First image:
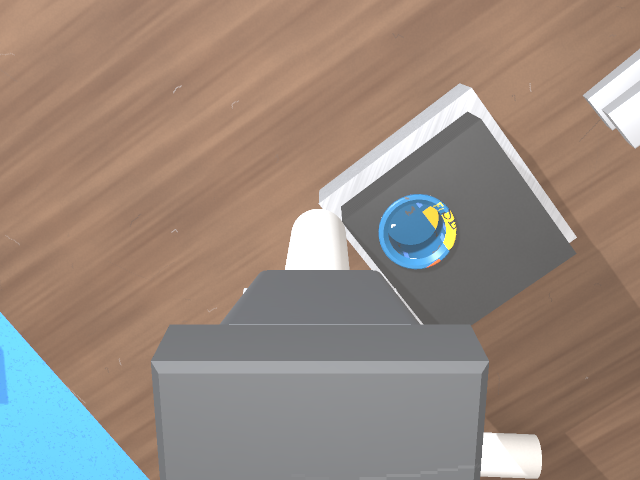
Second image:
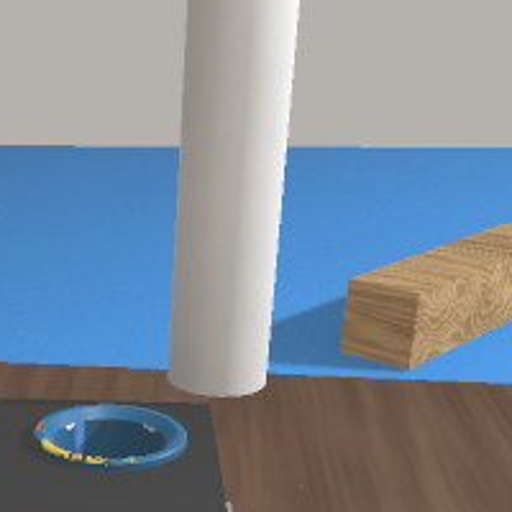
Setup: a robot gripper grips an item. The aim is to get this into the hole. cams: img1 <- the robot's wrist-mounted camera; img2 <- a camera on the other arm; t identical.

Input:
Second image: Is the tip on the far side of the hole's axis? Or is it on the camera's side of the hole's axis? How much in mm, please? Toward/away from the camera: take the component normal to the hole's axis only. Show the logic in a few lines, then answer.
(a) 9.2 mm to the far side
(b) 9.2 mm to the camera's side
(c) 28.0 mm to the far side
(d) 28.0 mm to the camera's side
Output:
The second image: tip at (216, 379), hole at (110, 431)
The first image: tip at (318, 235), hole at (417, 232)
Let g be the gap along the axis, d the offset away from the second image's camera, and s the offset to the right in the second image
s ≈ 18.9 mm
In the second image it looks 10.6 mm out along the axis: 0.92 g + 0.38 d - 0.02 s = 10.6
In the first image it looks -30.9 mm across the axis (right is positive): -0.99 d - 0.17 s = -30.9
Solving: g = 0.4 mm, d = 28.0 mm
Answer: c
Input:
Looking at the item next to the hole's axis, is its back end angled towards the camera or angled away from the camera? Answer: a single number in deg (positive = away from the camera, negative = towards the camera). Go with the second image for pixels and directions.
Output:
0
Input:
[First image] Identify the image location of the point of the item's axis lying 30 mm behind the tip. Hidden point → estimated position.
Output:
(317, 263)
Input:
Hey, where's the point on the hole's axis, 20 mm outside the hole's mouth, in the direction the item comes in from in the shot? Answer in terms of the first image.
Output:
(425, 250)
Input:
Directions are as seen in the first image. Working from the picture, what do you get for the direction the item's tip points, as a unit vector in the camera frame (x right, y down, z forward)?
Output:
[0.01, -0.29, 0.96]
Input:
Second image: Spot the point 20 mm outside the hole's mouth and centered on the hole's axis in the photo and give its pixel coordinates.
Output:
(113, 320)
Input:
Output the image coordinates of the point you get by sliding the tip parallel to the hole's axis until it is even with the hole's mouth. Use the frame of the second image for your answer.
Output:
(216, 380)
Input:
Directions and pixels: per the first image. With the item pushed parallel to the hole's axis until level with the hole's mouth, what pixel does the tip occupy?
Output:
(318, 235)
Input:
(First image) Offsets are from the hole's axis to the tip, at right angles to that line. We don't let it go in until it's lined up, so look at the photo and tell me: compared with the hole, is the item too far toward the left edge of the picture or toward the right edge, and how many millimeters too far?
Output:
Toward the left edge, 33.3 mm
